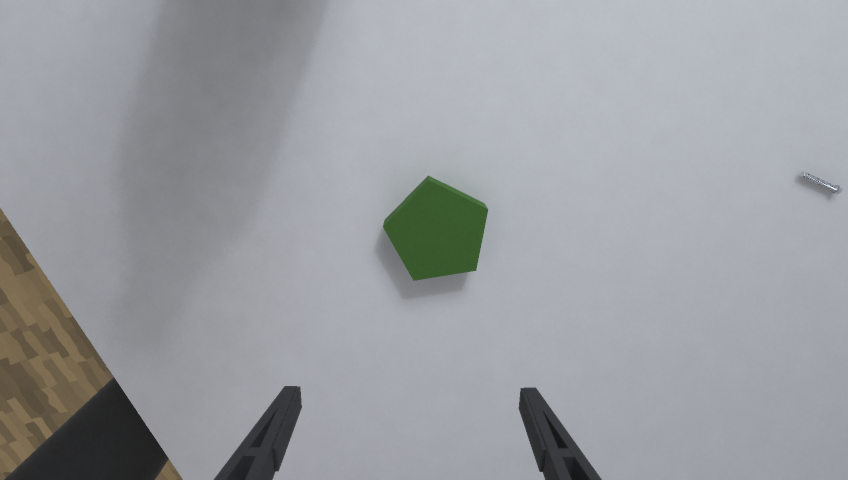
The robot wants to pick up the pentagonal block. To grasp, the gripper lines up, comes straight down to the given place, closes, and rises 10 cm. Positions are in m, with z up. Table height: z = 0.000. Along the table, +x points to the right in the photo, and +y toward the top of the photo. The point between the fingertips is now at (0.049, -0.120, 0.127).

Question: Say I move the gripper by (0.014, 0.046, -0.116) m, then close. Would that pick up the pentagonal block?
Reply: No.

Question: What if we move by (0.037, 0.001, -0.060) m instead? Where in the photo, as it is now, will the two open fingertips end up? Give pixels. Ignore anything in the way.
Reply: (424, 303) and (575, 305)

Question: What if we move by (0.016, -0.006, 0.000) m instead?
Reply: (356, 411) and (570, 413)

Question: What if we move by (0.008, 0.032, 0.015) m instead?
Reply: (309, 324) and (575, 326)

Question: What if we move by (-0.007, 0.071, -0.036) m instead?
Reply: (287, 138) and (486, 142)

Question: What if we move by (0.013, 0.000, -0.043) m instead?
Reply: (363, 324) and (529, 326)

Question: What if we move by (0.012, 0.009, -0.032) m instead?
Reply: (355, 316) and (534, 317)

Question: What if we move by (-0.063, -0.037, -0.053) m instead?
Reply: (189, 394) and (340, 394)

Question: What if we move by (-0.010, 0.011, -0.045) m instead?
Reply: (300, 296) and (468, 298)
